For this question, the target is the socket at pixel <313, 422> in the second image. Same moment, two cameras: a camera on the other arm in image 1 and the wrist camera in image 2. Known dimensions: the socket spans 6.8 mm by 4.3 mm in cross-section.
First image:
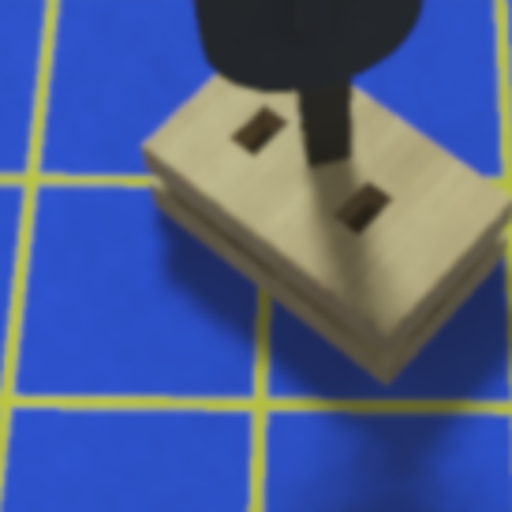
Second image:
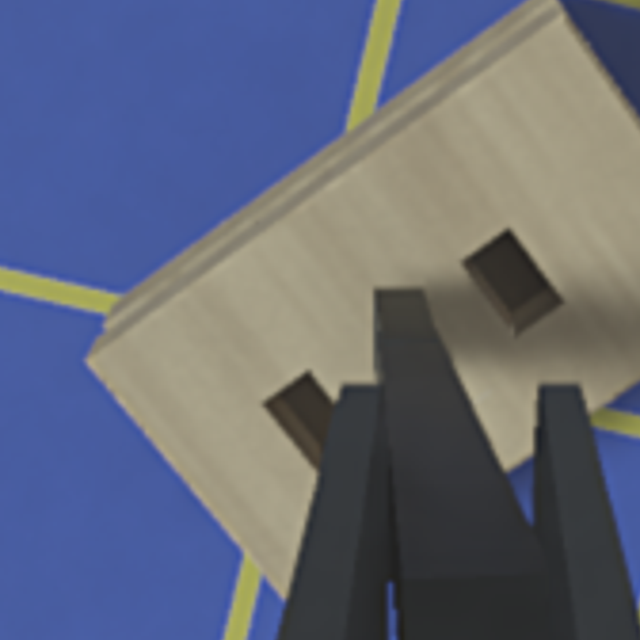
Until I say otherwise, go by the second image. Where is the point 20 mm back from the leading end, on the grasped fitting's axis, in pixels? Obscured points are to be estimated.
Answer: (422, 429)

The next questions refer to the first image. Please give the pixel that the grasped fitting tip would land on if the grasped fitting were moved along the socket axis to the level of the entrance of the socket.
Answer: (328, 157)

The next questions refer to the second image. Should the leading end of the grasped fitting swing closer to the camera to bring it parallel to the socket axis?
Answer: no

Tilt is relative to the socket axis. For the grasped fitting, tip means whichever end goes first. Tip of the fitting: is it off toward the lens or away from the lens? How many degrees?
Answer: Toward the lens, 2.1°

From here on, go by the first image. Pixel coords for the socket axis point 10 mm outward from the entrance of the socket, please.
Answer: (255, 87)

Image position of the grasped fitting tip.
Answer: (328, 153)

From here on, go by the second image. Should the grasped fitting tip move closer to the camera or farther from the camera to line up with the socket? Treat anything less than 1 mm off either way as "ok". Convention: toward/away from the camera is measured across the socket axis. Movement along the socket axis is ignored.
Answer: farther

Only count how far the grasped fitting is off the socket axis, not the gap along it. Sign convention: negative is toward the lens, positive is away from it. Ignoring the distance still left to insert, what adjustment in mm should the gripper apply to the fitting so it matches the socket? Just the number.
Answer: 8

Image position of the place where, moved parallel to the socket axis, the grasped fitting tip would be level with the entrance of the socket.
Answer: (397, 319)

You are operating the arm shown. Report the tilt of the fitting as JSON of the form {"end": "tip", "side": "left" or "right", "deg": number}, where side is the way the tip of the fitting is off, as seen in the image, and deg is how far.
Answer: {"end": "tip", "side": "left", "deg": 4.0}

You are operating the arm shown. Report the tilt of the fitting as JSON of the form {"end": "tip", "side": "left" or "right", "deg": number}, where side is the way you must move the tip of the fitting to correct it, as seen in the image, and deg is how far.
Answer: {"end": "tip", "side": "right", "deg": 4.0}

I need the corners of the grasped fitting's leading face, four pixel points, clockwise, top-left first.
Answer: (377, 291), (416, 290), (416, 353), (378, 355)

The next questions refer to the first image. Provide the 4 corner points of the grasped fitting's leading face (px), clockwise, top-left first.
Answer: (307, 148), (343, 140), (348, 159), (312, 167)

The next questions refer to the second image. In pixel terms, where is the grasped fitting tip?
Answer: (397, 322)

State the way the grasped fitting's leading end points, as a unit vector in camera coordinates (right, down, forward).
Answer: [-0.10, -0.36, 0.93]

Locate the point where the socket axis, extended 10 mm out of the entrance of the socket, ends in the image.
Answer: (308, 472)

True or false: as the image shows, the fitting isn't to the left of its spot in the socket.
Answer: True

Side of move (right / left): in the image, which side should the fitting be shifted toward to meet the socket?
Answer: Left

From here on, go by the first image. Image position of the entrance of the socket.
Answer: (259, 130)

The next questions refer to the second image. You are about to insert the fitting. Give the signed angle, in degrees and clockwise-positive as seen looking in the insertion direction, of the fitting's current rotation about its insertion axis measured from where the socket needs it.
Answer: +35.9°
